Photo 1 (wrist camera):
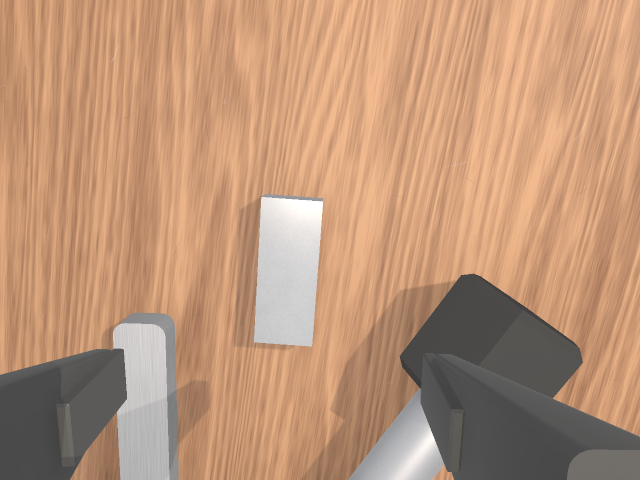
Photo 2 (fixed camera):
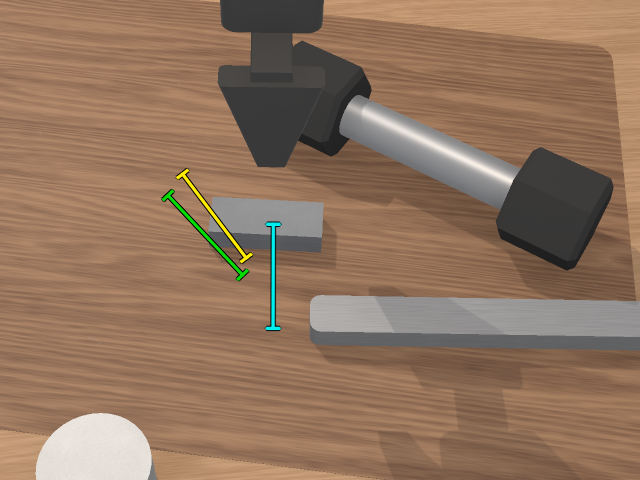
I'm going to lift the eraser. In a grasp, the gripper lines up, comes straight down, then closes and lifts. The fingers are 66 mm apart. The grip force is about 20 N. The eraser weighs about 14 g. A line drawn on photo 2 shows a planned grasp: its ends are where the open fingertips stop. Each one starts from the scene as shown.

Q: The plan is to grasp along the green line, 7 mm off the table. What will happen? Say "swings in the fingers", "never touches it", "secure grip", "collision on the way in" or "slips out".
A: slips out

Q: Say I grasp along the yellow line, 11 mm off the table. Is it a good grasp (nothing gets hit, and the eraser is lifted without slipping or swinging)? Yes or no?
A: No
